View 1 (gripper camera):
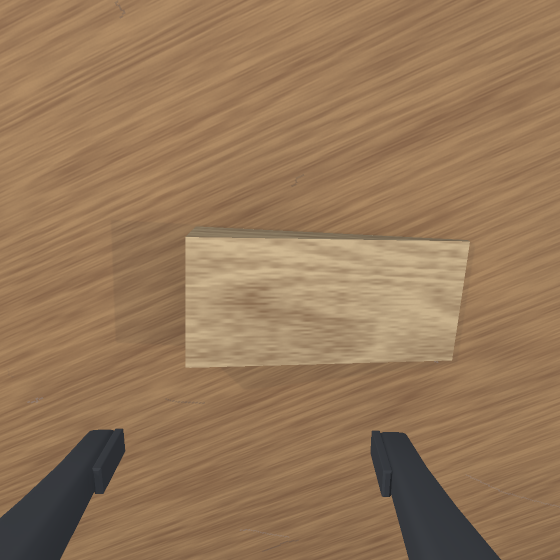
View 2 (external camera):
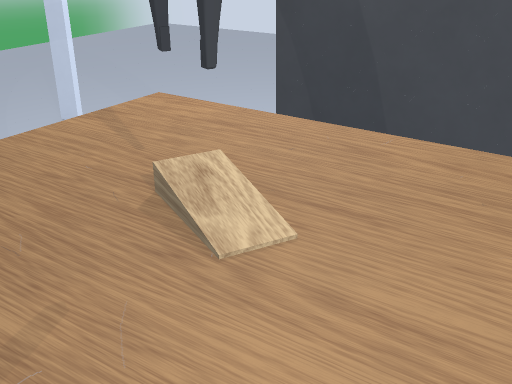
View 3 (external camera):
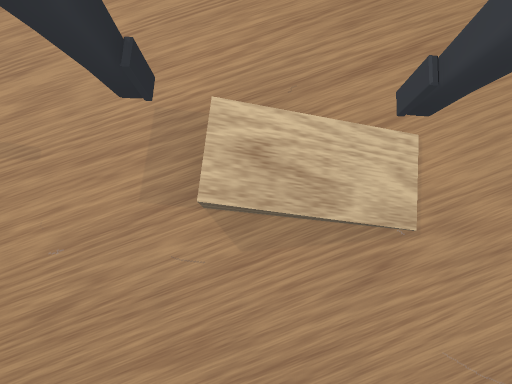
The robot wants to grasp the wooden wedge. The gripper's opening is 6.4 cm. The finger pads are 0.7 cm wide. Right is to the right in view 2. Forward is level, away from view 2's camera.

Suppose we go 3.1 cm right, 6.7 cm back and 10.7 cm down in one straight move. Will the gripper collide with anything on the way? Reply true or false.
true
